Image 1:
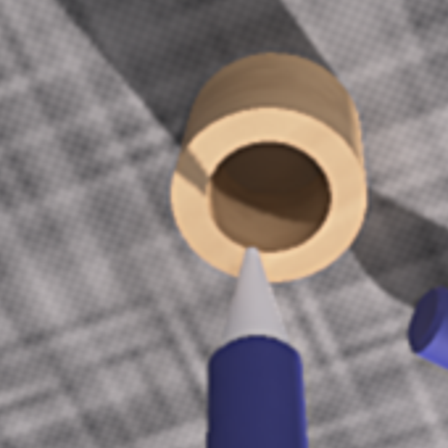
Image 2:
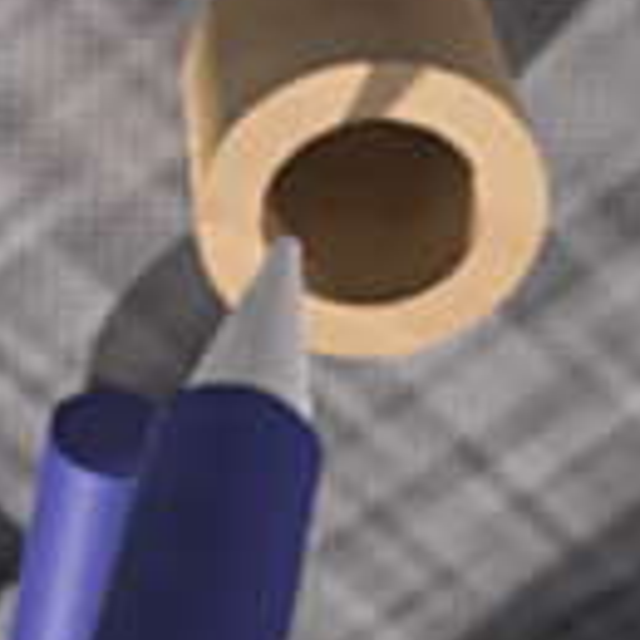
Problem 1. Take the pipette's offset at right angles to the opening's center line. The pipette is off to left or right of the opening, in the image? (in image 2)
Left
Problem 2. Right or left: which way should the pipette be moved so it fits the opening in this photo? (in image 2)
right
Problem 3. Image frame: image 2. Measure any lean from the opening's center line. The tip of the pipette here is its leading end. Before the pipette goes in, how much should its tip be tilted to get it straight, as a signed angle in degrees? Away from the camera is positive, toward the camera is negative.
+7.0°
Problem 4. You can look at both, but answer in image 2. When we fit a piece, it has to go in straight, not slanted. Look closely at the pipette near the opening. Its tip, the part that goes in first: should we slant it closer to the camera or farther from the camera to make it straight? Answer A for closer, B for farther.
B
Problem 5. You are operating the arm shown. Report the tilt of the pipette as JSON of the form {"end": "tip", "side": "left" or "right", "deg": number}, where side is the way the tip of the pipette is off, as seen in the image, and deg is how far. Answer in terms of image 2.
{"end": "tip", "side": "right", "deg": 16.4}
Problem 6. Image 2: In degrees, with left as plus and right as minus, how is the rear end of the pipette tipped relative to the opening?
+16.4°
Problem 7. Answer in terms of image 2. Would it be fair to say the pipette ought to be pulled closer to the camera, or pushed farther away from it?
pushed
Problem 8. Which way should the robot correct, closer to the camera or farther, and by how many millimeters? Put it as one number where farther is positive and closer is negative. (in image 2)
+1 mm
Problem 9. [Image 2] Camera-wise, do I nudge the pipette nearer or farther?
farther
